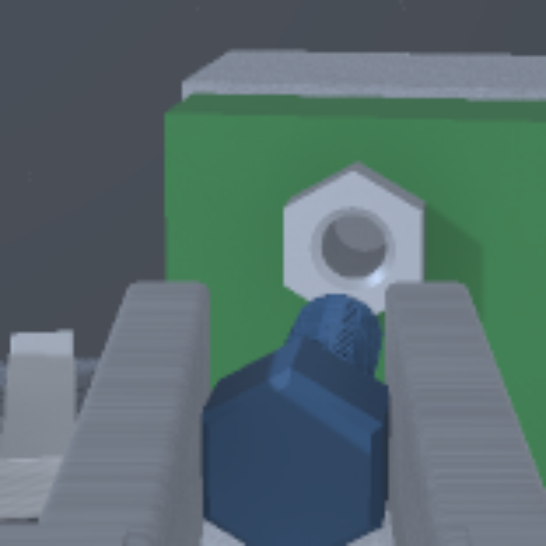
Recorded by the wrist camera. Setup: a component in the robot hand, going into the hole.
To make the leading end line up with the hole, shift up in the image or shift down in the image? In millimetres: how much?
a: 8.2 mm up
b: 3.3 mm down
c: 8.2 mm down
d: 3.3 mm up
c
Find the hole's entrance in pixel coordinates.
(352, 249)
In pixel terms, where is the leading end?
(337, 336)
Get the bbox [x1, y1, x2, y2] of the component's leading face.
[294, 293, 381, 378]
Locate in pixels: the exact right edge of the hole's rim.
(385, 250)
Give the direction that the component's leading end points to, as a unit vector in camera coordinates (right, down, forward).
[0.13, -0.13, 0.98]
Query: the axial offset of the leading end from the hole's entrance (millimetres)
62.7
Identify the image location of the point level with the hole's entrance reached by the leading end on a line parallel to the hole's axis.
(391, 187)
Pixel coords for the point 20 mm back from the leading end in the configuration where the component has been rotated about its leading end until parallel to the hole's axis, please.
(307, 417)
